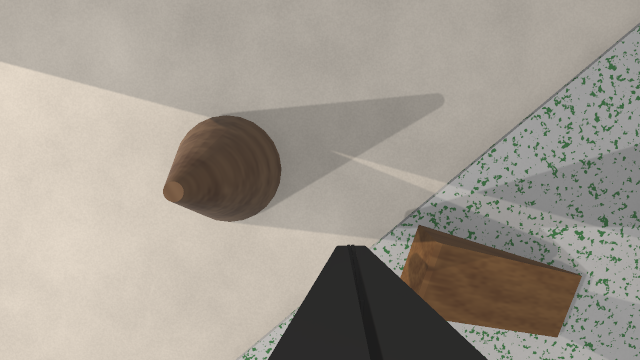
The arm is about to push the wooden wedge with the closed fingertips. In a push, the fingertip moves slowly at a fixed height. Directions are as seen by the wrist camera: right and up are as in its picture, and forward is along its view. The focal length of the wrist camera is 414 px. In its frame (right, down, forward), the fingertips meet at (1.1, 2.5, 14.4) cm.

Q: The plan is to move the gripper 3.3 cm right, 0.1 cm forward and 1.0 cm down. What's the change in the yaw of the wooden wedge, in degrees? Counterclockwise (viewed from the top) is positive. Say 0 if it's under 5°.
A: 0
